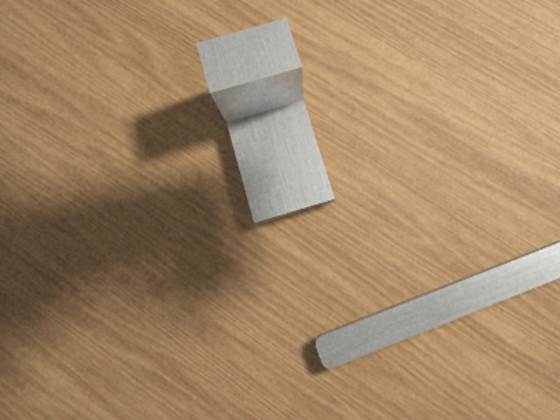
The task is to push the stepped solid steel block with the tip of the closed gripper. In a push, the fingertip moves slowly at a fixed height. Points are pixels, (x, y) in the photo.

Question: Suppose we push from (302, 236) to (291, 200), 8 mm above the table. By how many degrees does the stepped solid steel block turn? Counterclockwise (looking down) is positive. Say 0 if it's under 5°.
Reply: 0

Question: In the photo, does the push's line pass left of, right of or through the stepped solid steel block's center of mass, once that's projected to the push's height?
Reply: Through it
